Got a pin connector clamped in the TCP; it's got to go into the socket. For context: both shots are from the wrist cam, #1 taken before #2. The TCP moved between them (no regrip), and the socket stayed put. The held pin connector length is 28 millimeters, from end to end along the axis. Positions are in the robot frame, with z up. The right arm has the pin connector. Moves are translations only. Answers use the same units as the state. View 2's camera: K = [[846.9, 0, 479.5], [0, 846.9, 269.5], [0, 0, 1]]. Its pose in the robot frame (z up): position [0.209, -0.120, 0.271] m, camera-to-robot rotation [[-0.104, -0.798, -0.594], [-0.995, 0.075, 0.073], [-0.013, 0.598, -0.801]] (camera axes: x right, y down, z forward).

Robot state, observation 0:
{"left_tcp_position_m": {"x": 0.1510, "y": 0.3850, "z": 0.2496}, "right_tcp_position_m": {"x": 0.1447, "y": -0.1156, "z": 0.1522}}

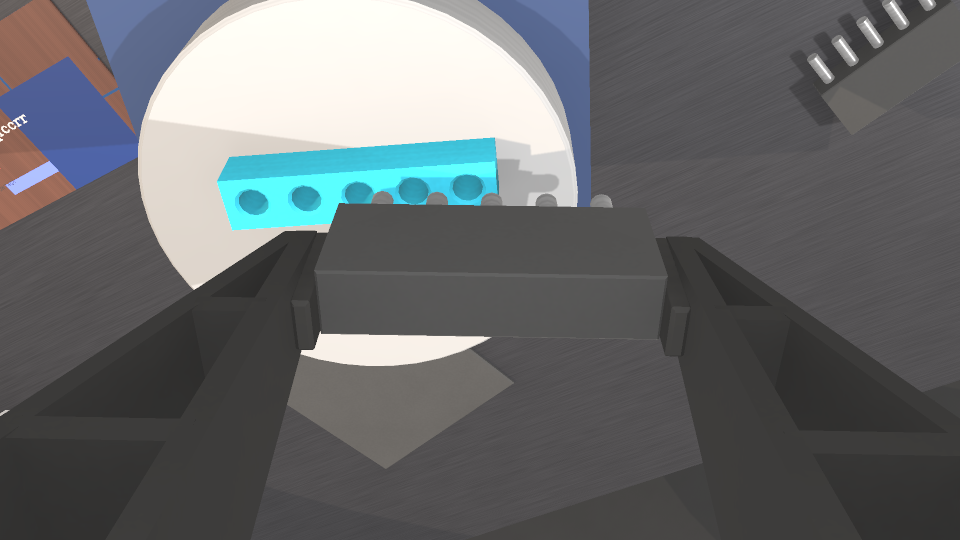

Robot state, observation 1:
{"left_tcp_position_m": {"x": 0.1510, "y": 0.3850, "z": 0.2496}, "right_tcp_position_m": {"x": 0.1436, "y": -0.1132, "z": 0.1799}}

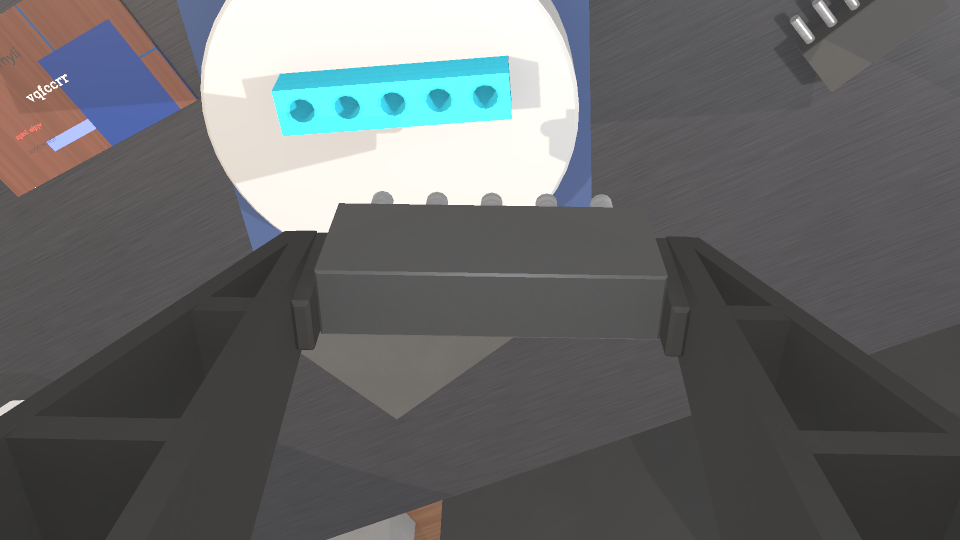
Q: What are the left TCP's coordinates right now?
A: {"x": 0.1510, "y": 0.3850, "z": 0.2496}
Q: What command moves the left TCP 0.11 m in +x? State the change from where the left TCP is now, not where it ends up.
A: {"x": 0.1100, "y": 0.0000, "z": 0.0000}
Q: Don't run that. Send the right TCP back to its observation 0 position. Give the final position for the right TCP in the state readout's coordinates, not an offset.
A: {"x": 0.1447, "y": -0.1156, "z": 0.1522}
